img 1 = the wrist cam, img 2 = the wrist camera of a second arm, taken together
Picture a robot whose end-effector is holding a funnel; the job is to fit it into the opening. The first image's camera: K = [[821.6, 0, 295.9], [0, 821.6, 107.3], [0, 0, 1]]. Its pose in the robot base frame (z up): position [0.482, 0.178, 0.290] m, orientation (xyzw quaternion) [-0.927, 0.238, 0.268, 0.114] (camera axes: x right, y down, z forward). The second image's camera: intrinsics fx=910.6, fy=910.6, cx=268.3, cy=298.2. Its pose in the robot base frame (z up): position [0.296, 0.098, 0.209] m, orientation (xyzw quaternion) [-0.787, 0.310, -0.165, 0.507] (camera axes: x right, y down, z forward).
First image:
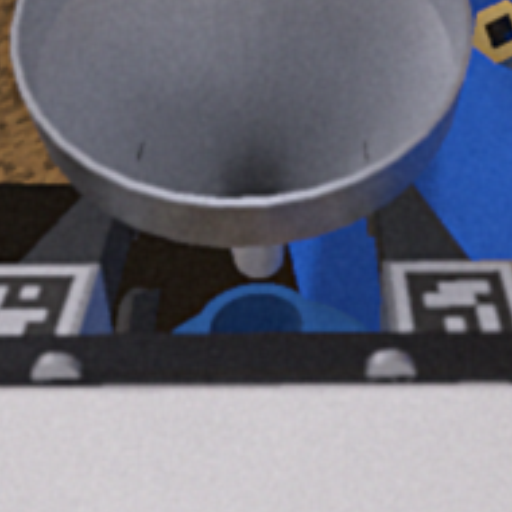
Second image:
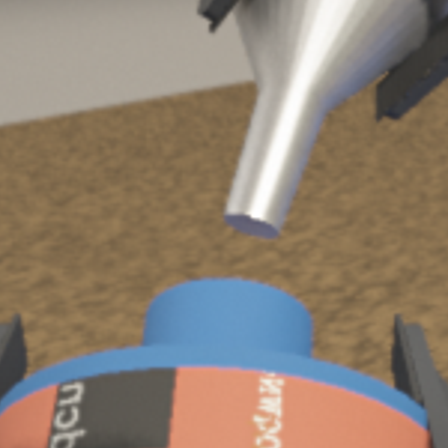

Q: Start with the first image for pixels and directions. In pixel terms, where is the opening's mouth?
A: (255, 325)

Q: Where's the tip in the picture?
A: (258, 255)

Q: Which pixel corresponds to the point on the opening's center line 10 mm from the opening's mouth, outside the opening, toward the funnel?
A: (251, 291)

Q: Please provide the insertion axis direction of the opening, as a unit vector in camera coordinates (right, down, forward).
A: [0.06, 0.86, 0.50]

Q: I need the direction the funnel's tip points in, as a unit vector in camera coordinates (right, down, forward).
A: [-0.01, 0.61, 0.79]

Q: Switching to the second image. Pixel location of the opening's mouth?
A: (229, 325)

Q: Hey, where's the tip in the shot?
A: (251, 225)

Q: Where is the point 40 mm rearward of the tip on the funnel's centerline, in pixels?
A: (317, 27)

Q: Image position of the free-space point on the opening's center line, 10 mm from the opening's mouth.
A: (233, 273)

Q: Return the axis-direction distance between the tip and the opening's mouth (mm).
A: 20.3 mm

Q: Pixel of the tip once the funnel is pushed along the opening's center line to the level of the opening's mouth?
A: (244, 327)

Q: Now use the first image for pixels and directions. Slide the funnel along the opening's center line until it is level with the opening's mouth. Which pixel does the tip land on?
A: (266, 327)

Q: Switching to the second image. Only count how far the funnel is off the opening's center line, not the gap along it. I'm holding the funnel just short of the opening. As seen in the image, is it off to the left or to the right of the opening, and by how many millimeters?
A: To the right, 2.5 mm

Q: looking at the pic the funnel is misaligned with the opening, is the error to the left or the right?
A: to the right

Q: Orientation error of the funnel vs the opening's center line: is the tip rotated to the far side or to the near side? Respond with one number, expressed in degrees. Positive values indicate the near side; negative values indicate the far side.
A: -18

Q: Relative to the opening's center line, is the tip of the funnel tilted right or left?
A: left

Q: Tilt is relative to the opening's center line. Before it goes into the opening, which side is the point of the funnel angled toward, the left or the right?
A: It's angled toward the left.
